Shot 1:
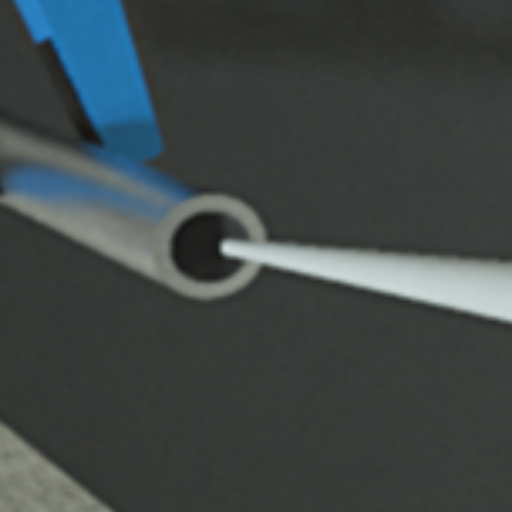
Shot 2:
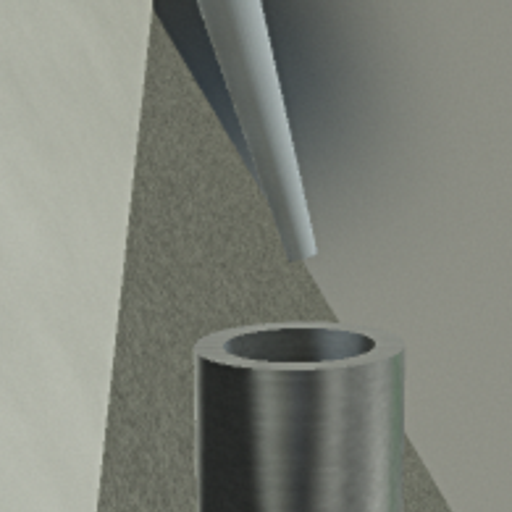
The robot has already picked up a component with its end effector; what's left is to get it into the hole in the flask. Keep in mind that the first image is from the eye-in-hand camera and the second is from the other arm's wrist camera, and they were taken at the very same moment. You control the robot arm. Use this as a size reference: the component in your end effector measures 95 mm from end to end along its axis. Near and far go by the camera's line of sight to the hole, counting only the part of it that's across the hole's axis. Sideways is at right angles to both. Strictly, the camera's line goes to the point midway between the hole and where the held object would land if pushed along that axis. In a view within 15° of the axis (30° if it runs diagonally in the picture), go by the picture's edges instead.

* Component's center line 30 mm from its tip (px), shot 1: (487, 287)
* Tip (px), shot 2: (302, 256)

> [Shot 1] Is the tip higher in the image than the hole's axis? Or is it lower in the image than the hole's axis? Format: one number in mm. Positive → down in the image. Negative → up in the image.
-1
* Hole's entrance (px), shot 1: (211, 247)
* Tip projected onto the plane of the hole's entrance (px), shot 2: (302, 350)
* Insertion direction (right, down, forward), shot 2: [0.03, 0.91, 0.41]
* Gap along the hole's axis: 5 mm
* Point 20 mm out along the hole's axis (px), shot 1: (322, 296)
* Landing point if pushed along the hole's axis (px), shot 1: (204, 236)

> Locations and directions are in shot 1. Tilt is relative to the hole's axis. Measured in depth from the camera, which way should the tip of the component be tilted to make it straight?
Away from the camera

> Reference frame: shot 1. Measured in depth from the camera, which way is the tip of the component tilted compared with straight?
Toward the camera

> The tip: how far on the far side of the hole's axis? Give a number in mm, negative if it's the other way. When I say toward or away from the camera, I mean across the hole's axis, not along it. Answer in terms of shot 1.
-1
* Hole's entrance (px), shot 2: (299, 344)
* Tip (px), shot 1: (228, 246)
